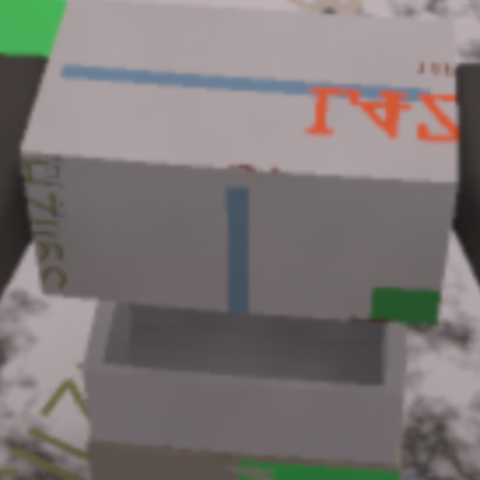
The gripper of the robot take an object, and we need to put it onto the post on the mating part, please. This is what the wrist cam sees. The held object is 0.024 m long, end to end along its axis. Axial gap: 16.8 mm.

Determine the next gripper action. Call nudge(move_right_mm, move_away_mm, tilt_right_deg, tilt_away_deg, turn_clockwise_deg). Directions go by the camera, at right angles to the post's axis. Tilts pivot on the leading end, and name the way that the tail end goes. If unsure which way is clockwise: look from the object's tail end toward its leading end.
nudge(0.2, -0.4, 0, 0, 0)
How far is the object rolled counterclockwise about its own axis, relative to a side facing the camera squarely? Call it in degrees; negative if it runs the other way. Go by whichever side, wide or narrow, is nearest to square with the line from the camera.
-6
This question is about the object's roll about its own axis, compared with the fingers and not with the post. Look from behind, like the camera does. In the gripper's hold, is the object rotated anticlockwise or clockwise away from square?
It's rotated clockwise by 4 degrees.
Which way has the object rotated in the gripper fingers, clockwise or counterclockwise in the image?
Clockwise
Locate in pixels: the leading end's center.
[248, 229]
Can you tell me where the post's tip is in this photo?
[250, 319]
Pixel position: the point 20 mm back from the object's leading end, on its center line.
[248, 109]
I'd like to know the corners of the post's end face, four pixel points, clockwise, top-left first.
[109, 246], [408, 268], [404, 395], [81, 370]
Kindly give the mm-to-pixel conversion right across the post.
7.7
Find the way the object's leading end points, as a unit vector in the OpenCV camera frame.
[-0.02, 0.83, 0.56]
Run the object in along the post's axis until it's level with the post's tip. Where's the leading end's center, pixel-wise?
[248, 316]
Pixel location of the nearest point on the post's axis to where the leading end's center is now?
[250, 232]
